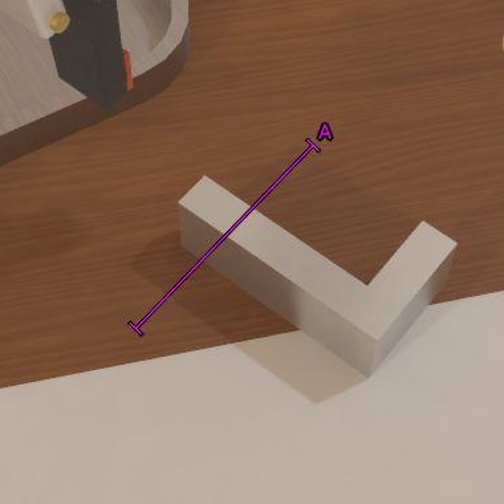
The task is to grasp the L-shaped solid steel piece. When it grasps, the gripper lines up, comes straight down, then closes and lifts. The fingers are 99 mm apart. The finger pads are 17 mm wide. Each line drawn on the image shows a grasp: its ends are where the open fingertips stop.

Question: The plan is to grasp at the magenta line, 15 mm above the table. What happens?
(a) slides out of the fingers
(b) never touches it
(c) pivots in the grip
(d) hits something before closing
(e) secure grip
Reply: e
